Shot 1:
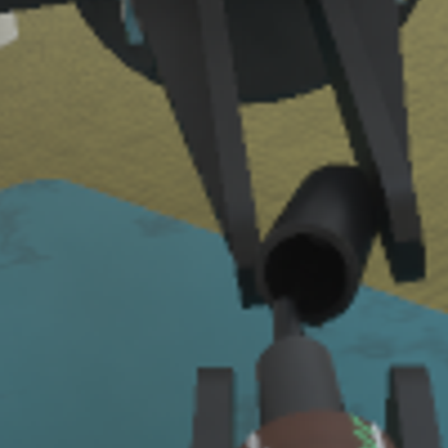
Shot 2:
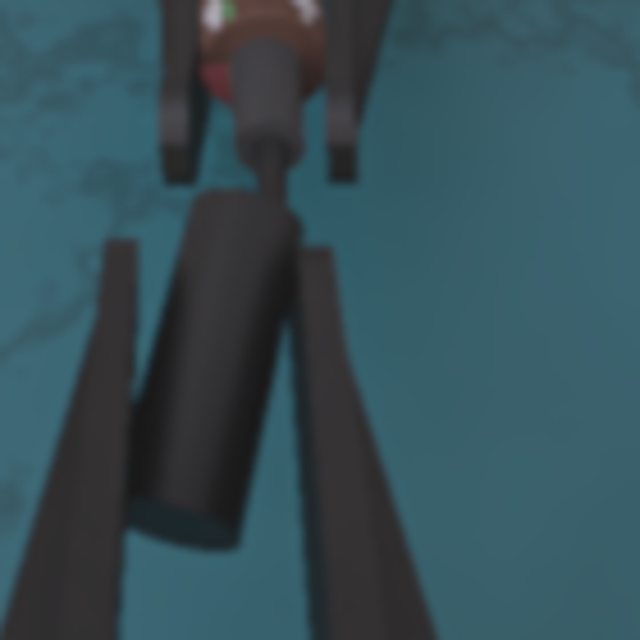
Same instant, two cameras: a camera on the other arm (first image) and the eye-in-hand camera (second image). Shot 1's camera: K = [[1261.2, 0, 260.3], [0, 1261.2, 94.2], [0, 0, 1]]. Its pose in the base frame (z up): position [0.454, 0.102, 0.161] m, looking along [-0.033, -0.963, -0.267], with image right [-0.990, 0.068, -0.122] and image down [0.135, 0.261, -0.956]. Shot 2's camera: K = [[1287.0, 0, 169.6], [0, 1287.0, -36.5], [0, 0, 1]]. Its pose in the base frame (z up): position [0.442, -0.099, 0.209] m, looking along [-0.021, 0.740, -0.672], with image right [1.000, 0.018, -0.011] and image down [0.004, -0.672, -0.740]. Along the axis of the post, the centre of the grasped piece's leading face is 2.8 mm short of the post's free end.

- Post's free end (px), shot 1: [284, 308]
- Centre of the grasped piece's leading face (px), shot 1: [305, 274]
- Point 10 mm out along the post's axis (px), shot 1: [275, 256]
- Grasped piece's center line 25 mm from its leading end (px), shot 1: [334, 216]
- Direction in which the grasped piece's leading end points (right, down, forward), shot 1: [-0.18, 0.15, -0.97]
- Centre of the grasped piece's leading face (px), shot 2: [247, 217]
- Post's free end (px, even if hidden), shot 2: [274, 213]
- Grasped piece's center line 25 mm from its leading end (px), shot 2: [186, 469]
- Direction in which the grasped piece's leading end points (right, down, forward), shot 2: [0.25, -0.75, 0.62]
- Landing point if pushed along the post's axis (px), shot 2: [246, 198]
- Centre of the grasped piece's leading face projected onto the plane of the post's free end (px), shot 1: [308, 289]
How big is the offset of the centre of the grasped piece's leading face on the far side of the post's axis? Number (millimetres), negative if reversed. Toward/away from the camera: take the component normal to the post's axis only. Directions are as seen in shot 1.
-1.8
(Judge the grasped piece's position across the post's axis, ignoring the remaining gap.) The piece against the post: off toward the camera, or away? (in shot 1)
toward the camera
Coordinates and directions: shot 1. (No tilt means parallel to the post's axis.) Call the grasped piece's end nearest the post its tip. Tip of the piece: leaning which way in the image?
Left
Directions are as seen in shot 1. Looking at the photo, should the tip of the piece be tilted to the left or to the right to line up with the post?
To the right.
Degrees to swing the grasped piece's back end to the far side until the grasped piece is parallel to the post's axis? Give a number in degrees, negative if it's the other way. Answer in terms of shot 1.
-19
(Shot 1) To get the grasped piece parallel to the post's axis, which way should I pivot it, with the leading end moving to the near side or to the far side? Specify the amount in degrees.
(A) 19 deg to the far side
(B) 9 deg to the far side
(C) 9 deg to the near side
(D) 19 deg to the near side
A
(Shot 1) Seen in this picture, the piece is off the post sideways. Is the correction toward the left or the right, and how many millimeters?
Toward the left, 2.9 mm
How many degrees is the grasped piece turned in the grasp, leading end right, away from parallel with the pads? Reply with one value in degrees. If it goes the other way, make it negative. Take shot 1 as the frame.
-13
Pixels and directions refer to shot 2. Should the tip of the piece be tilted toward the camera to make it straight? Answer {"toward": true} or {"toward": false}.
{"toward": false}
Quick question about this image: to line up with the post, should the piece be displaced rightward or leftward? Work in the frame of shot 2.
It should be displaced rightward.
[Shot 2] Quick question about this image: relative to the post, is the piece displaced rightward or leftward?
It's displaced leftward.
